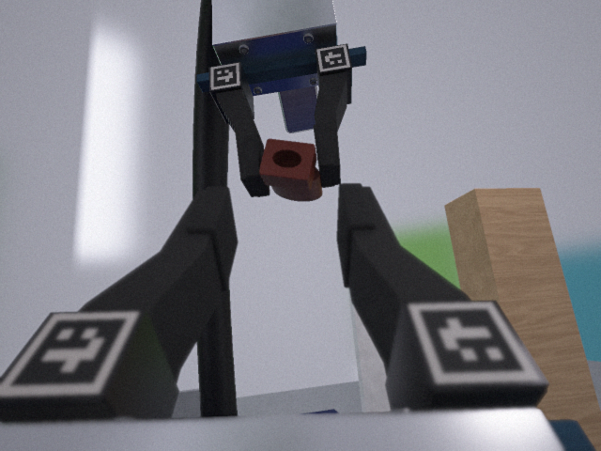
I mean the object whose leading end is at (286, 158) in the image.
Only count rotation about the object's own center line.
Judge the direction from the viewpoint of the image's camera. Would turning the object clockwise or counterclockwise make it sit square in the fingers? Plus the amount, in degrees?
17 degrees counterclockwise
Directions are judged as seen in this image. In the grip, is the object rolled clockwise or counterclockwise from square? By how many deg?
17 degrees clockwise
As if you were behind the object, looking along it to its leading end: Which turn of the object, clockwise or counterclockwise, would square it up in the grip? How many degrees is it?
17 degrees clockwise
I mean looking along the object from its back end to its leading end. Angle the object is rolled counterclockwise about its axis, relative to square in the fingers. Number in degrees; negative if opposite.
17
